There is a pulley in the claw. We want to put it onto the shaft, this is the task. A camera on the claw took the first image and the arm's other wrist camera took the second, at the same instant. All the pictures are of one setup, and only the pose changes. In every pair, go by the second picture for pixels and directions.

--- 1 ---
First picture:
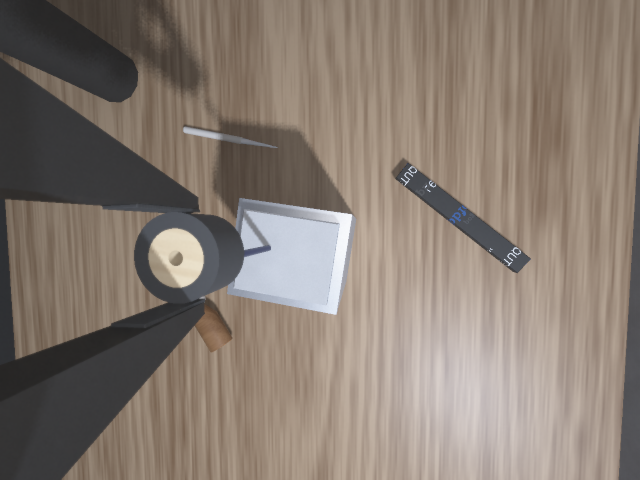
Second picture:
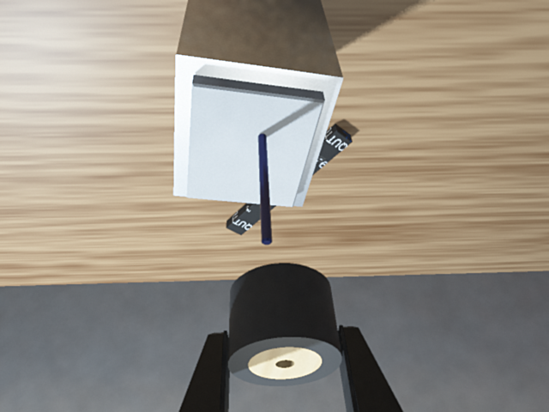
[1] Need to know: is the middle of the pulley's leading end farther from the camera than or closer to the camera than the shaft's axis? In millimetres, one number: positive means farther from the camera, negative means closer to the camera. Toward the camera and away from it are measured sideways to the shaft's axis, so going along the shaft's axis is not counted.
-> -1.0
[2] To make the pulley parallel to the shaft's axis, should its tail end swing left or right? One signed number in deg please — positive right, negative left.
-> 0
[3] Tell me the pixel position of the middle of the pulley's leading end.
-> (280, 290)
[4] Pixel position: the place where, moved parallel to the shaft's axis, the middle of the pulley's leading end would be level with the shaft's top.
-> (277, 240)

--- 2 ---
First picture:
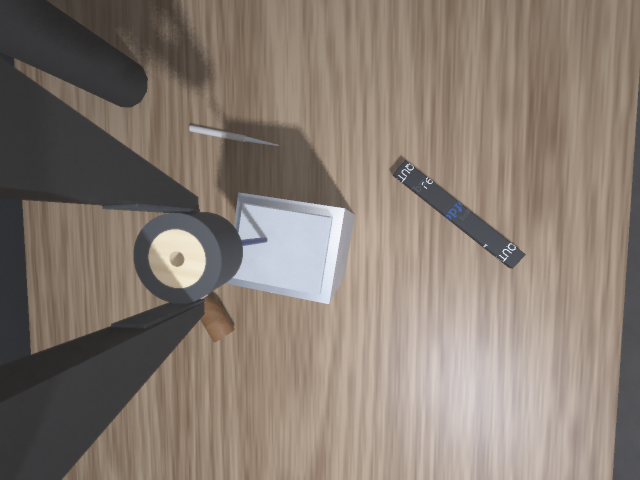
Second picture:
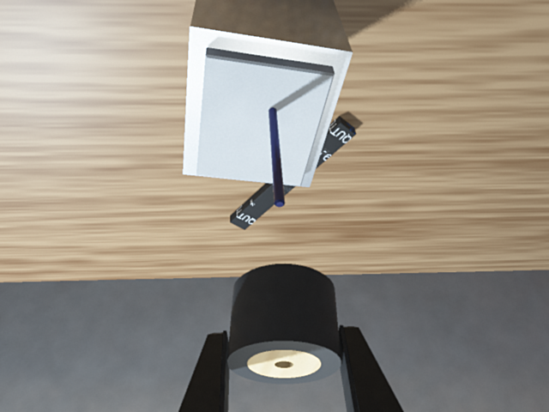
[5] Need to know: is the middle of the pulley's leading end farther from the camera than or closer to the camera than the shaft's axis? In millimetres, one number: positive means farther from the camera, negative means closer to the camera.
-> 5.8
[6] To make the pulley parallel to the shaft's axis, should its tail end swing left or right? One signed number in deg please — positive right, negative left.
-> 4
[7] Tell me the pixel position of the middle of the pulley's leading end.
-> (283, 289)
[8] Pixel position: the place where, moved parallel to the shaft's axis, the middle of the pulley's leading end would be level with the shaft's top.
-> (278, 217)

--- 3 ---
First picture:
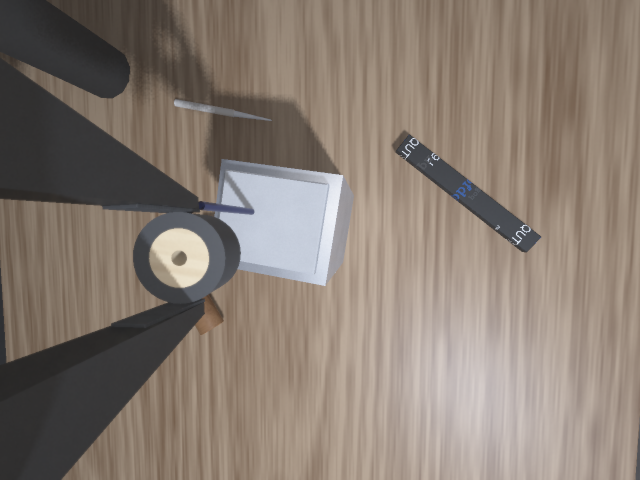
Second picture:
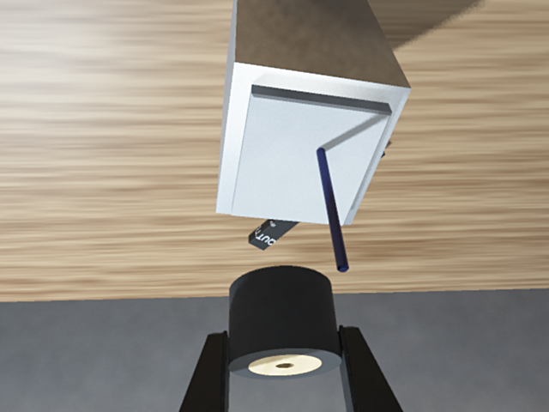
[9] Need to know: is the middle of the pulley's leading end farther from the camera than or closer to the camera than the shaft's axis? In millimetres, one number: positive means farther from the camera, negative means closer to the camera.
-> 0.0
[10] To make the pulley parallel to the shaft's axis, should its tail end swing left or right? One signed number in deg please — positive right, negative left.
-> 1
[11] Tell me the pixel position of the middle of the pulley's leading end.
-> (280, 287)
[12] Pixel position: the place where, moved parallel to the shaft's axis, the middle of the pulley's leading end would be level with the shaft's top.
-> (279, 277)

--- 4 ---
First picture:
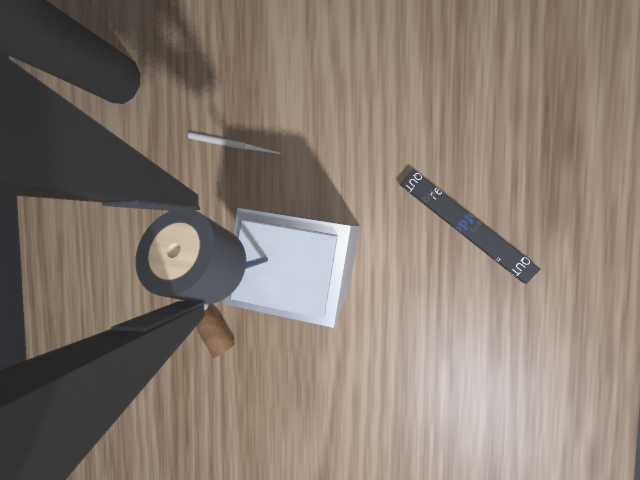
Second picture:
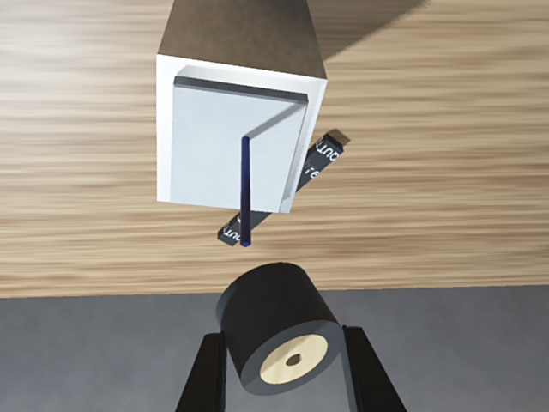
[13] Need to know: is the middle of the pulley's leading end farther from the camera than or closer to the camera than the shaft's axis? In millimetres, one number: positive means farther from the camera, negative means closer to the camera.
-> 4.5
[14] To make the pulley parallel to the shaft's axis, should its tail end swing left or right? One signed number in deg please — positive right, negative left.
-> -20
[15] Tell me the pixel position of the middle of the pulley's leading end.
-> (262, 297)
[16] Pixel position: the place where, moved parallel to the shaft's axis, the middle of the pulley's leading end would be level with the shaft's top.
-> (261, 253)

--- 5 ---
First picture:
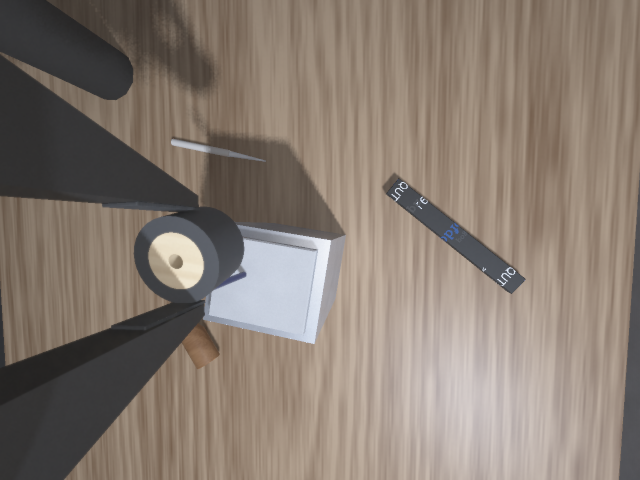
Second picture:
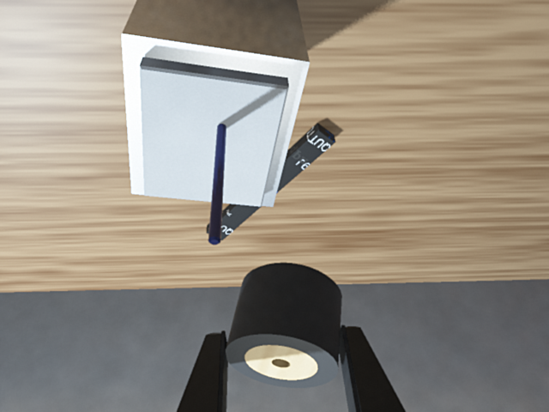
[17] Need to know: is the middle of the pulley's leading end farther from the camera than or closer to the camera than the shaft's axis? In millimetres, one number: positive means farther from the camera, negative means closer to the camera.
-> 12.4
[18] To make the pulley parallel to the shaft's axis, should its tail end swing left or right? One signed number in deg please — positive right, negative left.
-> 11
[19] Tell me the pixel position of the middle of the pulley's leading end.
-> (291, 291)
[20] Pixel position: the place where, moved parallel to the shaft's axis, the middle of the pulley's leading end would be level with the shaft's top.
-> (289, 267)
